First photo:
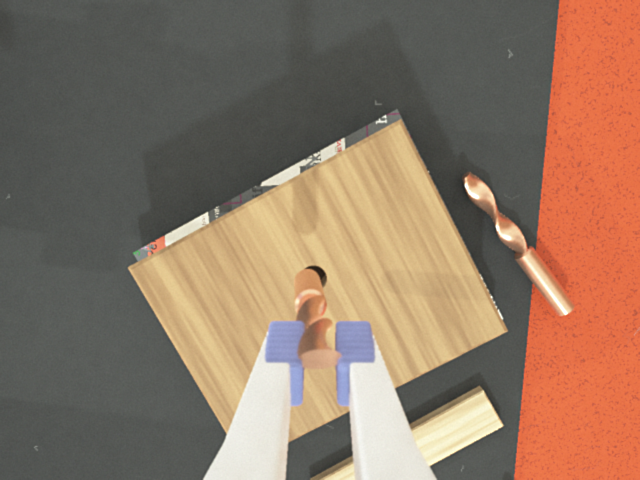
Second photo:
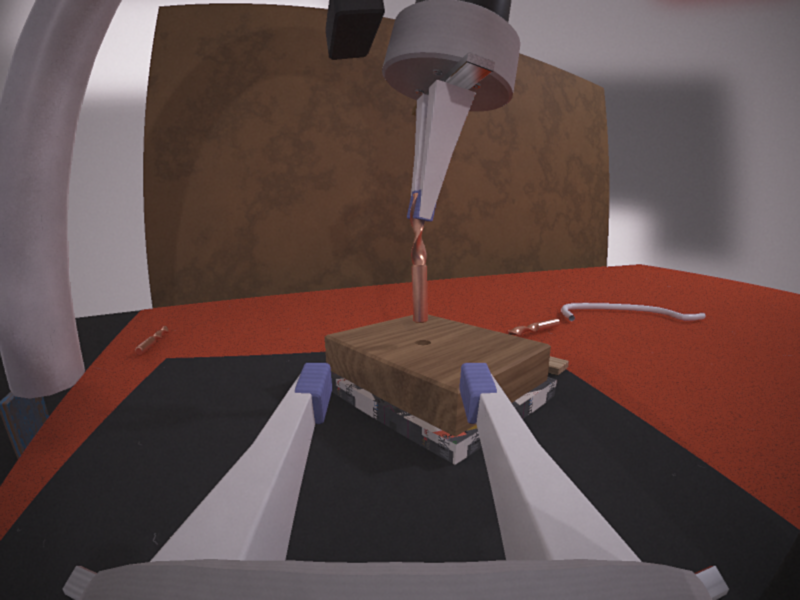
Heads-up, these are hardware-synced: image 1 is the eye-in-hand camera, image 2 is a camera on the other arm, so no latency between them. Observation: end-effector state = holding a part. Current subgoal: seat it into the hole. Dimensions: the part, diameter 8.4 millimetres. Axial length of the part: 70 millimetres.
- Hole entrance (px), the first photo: (313, 278)
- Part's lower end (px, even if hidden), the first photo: (307, 281)
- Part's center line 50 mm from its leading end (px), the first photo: (314, 326)
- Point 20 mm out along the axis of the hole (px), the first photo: (312, 292)
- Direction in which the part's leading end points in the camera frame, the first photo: [-0.06, -0.12, 0.99]
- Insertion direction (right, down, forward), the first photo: [0.00, -0.13, 0.99]
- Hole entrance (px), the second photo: (422, 342)
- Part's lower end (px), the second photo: (420, 321)
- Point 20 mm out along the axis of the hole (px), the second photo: (422, 308)
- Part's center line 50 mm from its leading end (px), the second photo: (418, 230)
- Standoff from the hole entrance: 13.0 mm
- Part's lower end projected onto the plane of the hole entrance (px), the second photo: (420, 343)
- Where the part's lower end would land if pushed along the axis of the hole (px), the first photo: (308, 273)
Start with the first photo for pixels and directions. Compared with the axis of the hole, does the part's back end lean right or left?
Right
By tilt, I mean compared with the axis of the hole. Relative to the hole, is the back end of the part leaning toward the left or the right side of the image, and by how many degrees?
Toward the right side, 3 degrees
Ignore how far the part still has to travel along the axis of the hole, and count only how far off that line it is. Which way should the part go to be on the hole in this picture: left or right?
right
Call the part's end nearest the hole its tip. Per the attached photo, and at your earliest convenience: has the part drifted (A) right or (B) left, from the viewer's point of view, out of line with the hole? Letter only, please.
B
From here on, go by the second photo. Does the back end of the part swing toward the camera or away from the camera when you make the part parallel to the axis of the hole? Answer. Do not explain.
Toward
